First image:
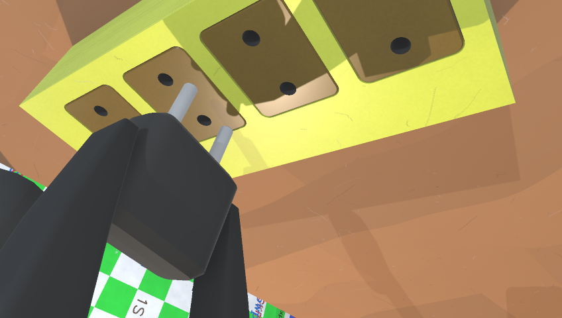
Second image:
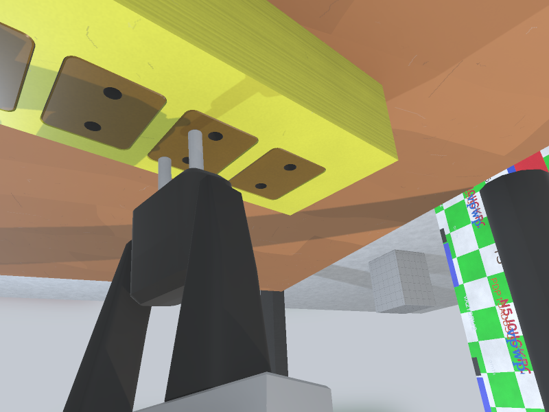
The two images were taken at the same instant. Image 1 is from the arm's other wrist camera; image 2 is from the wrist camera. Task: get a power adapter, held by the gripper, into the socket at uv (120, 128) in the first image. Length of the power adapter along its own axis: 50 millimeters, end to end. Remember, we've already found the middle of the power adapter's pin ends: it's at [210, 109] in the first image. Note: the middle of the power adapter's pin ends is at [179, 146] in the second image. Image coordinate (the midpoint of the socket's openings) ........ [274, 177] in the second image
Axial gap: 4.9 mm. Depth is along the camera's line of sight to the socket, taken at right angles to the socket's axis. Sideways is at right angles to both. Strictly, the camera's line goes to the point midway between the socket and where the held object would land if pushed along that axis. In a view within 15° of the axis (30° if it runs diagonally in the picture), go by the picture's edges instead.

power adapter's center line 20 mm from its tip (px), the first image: [185, 158]
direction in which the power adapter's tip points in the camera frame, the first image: [0.26, -0.78, 0.57]
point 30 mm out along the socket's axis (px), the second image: [278, 245]
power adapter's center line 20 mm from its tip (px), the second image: [180, 200]
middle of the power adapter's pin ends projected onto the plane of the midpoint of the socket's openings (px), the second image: [180, 134]
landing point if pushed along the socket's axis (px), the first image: [214, 98]

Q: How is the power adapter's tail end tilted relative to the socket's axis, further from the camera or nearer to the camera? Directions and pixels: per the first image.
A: further

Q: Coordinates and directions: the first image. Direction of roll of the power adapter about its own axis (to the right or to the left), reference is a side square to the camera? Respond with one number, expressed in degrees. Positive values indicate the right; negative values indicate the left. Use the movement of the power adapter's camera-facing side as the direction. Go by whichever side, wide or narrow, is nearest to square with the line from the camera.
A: 35

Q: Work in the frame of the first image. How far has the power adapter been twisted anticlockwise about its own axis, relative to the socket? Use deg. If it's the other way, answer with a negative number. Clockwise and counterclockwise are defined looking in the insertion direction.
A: -4

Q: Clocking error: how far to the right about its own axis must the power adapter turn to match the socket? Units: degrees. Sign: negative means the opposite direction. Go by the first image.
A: -4

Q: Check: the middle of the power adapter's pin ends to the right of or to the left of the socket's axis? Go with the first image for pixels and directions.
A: right

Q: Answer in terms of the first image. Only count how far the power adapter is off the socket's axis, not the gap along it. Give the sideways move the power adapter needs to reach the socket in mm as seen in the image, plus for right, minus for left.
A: -22 mm

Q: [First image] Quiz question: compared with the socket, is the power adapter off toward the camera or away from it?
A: Toward it

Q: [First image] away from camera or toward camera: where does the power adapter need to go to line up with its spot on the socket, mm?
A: away from camera, 39 mm

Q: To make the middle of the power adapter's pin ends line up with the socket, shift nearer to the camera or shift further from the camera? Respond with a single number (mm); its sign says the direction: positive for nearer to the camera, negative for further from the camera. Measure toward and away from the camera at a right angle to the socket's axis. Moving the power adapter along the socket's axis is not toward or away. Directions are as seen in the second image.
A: -28

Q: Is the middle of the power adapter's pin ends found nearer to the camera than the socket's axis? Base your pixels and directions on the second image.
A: yes

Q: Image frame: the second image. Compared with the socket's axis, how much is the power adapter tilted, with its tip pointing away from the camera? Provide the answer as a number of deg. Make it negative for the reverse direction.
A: -2

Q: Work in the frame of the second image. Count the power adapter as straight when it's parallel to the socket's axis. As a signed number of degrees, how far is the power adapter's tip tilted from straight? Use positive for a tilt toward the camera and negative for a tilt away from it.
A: +2°
